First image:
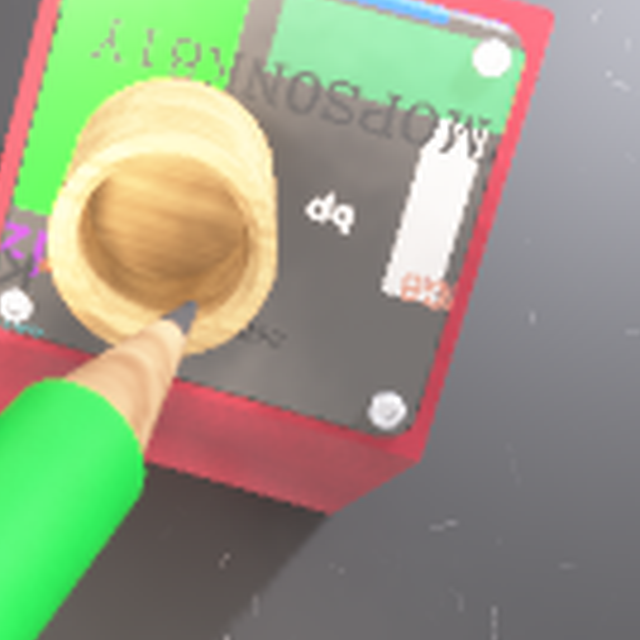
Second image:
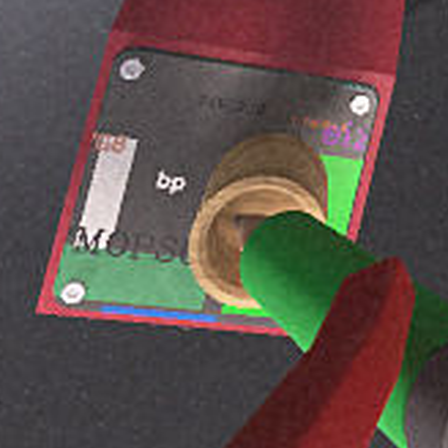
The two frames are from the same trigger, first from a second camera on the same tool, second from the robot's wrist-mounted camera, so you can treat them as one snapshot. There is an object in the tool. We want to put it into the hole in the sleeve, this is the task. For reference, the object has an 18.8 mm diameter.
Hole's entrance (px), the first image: [161, 247]
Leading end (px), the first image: [192, 306]
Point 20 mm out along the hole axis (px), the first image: [153, 301]
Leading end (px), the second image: [237, 218]
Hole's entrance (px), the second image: [258, 241]
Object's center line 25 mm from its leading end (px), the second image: [267, 242]
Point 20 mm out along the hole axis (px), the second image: [250, 280]
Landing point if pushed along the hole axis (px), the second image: [238, 214]
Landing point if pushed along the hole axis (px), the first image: [193, 299]

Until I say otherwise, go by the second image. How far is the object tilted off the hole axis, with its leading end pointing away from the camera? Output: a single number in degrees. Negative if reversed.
12.3

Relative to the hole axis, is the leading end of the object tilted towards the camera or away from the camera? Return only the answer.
Away

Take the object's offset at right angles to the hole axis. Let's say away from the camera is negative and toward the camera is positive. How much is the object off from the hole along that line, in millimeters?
+6.2 mm

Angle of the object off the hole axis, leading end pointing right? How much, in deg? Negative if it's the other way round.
-18.2

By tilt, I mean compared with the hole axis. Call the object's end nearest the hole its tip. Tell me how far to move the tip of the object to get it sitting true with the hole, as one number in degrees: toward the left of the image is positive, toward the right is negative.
-18.2°

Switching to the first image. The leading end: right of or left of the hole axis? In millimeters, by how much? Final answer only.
5.2 mm right

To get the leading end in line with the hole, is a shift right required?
No
